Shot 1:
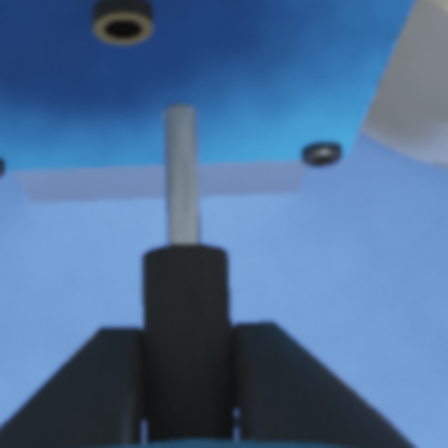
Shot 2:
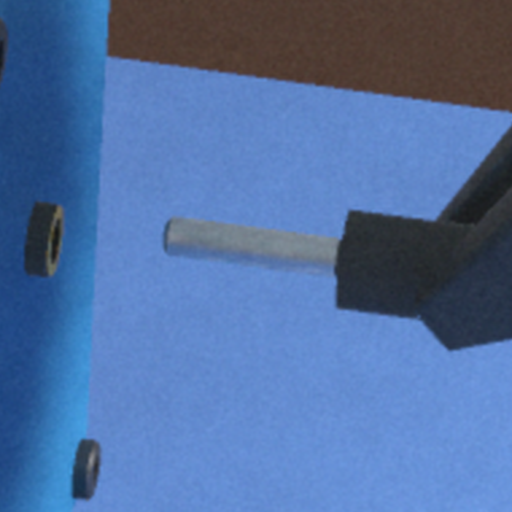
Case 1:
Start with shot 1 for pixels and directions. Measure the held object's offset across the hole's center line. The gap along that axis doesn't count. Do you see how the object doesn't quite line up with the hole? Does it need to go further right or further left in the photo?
It needs to go further left.
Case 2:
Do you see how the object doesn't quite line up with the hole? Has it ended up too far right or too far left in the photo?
It's ended up too far right.
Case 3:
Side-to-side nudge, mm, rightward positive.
-6.4 mm
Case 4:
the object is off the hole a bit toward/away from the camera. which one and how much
away, 0.8 mm
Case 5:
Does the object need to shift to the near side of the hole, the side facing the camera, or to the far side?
near
